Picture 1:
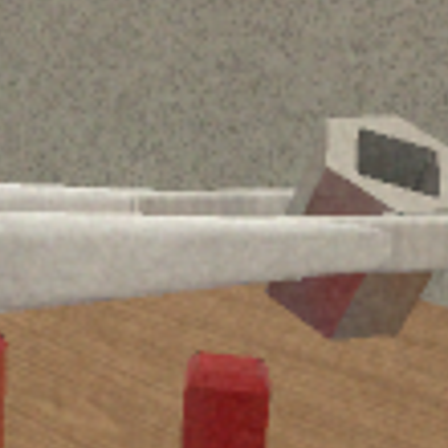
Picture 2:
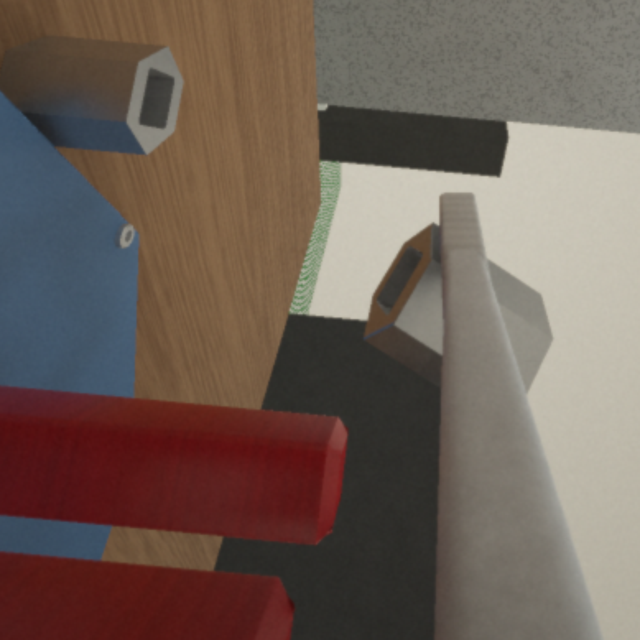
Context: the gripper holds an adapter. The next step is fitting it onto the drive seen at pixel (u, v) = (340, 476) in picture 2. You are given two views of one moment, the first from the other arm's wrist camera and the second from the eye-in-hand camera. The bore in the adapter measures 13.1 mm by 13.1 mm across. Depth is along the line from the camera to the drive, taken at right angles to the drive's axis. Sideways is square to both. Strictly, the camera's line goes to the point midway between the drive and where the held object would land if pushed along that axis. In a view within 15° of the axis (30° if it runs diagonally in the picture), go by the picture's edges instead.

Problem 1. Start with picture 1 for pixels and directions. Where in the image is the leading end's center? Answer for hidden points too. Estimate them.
(331, 289)
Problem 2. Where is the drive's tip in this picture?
(228, 363)
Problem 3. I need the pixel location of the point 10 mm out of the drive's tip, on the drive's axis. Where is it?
(233, 301)
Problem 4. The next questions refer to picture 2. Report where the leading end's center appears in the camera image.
(398, 278)
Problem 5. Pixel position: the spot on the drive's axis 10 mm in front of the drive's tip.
(404, 482)
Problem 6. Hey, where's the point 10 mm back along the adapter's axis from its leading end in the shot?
(438, 304)
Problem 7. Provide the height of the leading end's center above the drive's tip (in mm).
5.9
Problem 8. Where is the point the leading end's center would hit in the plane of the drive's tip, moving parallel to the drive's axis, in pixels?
(370, 275)
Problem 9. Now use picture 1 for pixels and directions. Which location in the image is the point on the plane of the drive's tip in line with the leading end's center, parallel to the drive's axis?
(328, 322)
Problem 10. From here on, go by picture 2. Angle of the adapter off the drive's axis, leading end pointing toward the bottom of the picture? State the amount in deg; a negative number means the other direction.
-22
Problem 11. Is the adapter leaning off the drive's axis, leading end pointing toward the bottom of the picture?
no
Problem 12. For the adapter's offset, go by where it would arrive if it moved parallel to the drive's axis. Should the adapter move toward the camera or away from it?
toward
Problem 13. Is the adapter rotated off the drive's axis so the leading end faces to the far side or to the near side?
near side
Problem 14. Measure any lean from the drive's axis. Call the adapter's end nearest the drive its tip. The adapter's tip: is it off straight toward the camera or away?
Toward, by 22°.
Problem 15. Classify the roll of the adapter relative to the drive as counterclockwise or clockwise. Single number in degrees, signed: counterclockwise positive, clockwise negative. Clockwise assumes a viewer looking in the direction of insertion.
1
